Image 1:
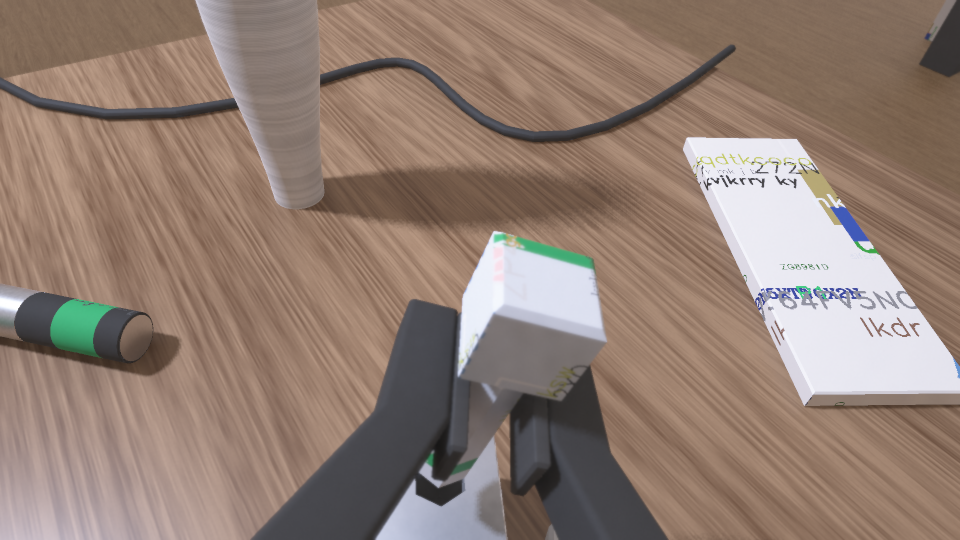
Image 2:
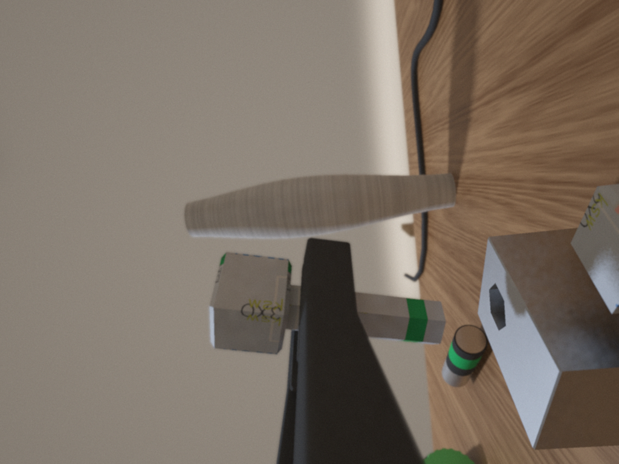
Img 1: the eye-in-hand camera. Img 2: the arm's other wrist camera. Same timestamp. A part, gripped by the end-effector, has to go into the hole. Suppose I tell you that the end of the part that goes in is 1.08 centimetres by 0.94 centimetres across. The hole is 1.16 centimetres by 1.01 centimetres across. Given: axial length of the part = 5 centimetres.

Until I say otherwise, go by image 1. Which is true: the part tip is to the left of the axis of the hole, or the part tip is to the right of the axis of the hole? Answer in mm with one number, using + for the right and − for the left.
0
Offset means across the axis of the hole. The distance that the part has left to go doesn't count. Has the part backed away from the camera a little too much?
No
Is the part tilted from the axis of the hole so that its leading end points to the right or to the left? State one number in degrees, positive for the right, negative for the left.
-17
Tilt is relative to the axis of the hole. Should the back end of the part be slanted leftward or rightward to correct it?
It should be slanted leftward.
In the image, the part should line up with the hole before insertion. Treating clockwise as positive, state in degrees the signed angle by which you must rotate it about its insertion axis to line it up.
-7°
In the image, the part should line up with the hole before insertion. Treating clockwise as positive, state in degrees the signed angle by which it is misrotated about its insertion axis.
+7°
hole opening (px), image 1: (439, 478)
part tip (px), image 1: (440, 460)
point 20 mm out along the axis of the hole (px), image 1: (439, 428)
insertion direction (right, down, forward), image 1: [-0.04, 0.70, 0.71]
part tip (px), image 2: (436, 323)
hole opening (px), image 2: (497, 306)
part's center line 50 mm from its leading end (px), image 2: (217, 299)
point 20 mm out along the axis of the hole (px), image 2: (410, 314)
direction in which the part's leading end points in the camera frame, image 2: [0.99, 0.12, 0.08]
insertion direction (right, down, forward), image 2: [0.99, -0.10, -0.10]
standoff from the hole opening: 15 mm
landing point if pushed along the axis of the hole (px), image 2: (502, 317)
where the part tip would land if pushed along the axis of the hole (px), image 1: (441, 494)
